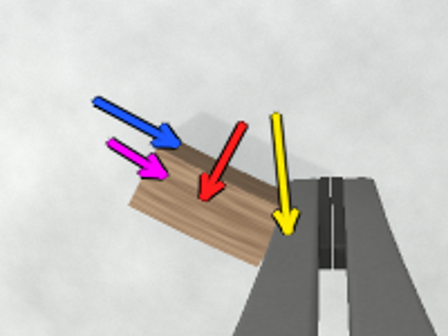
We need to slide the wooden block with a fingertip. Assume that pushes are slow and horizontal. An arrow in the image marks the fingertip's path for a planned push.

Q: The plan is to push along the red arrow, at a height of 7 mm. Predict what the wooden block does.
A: It slides, and turns counterclockwise by about 30° (seen from above).
